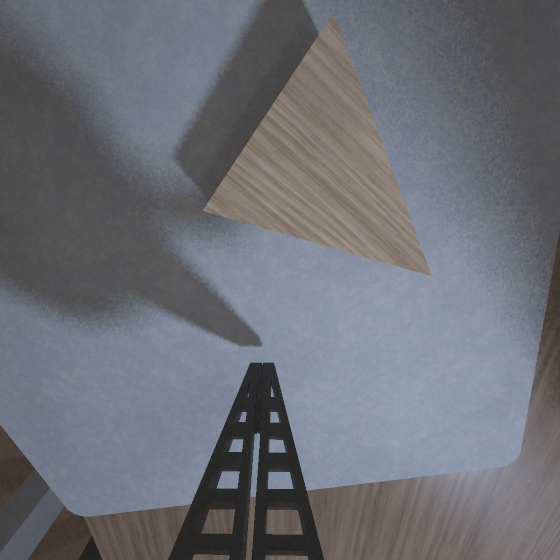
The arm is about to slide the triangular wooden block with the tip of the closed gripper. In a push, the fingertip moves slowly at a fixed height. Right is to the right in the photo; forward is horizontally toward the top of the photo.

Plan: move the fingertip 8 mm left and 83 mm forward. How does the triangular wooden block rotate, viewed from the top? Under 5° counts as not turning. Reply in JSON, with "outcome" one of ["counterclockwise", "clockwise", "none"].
{"outcome": "clockwise"}

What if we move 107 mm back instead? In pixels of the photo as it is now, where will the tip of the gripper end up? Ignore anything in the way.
(266, 502)

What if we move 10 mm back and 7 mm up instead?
(261, 392)
